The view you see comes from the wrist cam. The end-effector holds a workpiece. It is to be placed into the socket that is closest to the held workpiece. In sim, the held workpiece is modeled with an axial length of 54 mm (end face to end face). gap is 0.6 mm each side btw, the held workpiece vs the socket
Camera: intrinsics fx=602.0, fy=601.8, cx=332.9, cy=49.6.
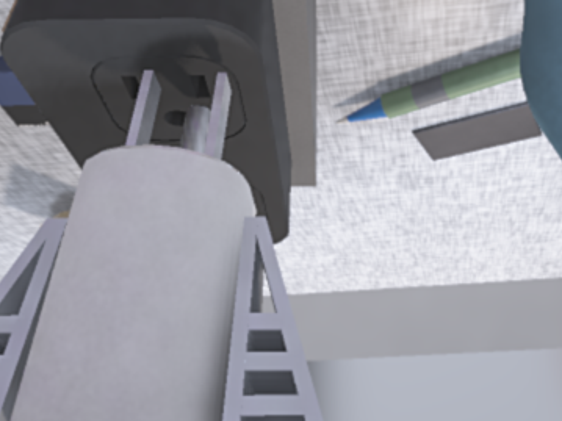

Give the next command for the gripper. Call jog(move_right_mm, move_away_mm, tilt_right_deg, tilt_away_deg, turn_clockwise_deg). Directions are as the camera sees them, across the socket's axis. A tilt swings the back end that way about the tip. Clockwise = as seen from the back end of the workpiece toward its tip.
jog(-3.7, 8.2, 1, -5, -1)

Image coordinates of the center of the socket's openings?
(172, 102)

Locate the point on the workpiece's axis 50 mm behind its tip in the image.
(134, 408)

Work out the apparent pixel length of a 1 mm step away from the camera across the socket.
2.8

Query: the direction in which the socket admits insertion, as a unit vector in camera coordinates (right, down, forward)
[-0.01, -0.78, 0.63]

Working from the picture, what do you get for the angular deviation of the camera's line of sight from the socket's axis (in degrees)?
57°

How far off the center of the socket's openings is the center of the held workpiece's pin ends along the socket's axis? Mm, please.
2.8 mm

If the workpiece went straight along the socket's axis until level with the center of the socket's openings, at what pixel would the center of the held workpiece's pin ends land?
(196, 81)

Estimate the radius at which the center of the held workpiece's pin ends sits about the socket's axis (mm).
9.0 mm
